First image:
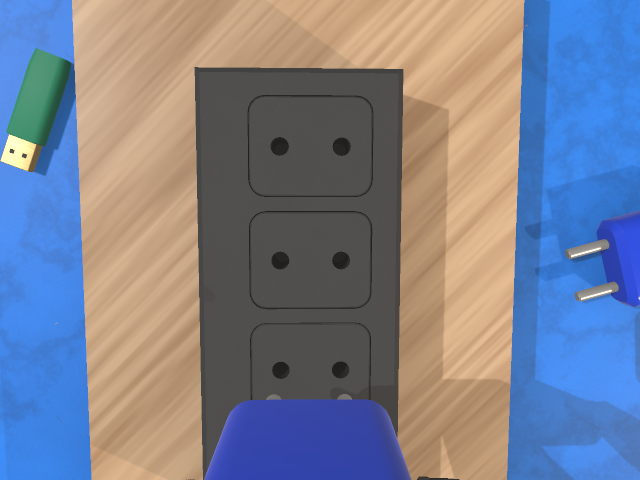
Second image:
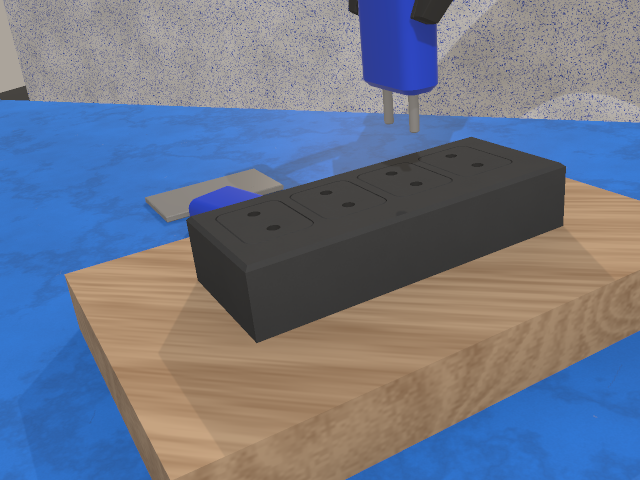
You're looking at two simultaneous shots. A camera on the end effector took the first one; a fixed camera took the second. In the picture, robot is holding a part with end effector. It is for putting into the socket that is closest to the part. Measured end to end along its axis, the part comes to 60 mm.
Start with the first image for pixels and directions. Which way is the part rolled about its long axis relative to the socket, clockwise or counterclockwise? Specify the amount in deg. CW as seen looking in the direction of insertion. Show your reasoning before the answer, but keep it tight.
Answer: Across its leading end, its midline runs from (266, 401) to (352, 401)
Matched to the socket, that would run from (266, 401) to (352, 401)
So it's rolled about 0°
Answer: 0 degrees
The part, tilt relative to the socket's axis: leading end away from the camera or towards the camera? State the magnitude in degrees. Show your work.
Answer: If it were straight, the part would be seen about 23° from end-on
It's seen about 23° from end-on
Its tail end leans 23 - 23 = 0°
Answer: 0 degrees
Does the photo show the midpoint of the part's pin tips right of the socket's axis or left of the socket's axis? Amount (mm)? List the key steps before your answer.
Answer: Leading end at (309, 401), socket at (310, 370)
Gap along the axis ≈ 23.9 mm
Pushed straight in, it lands at (309, 370)
Its miss has a component of 1.8 px left
Scale that way ≈ 3.14 px/mm
Offset = 1.8 / 3.14 = 0.6 mm
Answer: 0.6 mm left
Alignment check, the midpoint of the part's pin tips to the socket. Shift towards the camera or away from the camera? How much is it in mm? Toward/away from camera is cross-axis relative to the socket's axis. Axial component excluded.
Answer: 0.0 mm
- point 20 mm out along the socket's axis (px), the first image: (311, 395)
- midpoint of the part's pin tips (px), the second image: (401, 127)
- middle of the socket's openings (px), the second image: (403, 178)
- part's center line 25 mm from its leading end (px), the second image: (398, 70)
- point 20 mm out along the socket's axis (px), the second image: (401, 135)
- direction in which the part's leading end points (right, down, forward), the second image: [0.09, 0.91, 0.41]
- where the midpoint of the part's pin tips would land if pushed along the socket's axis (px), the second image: (404, 178)
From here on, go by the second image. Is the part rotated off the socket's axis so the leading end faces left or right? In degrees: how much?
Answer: 0 degrees
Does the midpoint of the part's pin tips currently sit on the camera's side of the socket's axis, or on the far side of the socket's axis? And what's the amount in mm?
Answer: 0.4 mm to the camera's side
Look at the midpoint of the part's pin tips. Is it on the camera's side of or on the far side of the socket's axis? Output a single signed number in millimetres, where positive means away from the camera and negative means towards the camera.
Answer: -0.4
